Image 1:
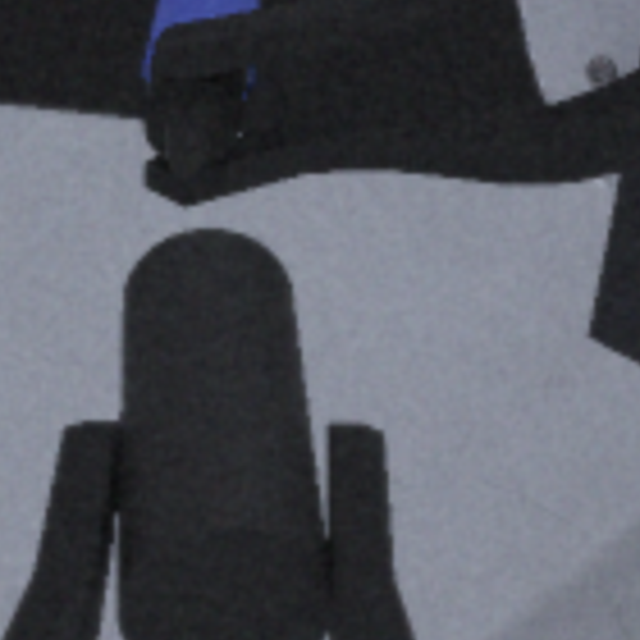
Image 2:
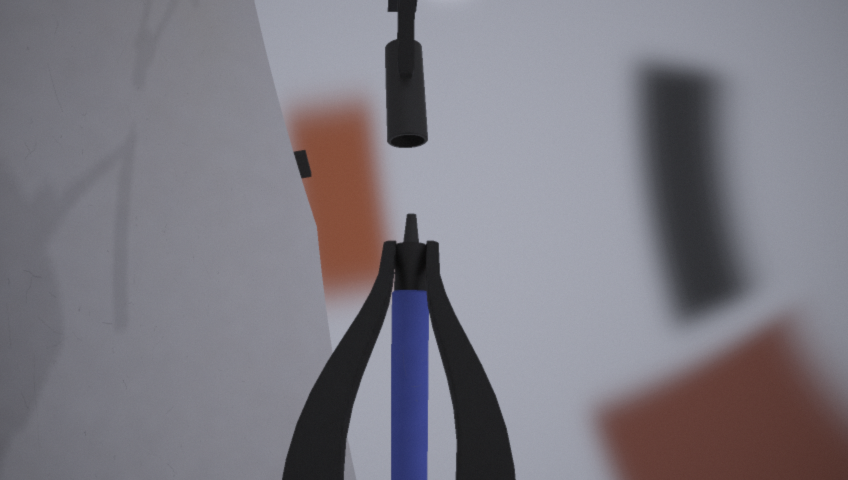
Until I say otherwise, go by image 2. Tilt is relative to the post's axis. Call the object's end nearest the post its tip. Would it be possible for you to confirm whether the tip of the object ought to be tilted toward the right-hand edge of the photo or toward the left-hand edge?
It ought to be tilted toward the left-hand edge.
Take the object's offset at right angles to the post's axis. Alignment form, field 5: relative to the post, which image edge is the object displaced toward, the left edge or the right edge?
Left edge
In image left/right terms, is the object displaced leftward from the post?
Yes
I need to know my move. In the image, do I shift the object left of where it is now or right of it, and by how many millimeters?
Right of it, 1.7 mm
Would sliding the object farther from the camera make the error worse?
No
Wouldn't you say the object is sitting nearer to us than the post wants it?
Yes
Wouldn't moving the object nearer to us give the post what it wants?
No
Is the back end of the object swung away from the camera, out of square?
No
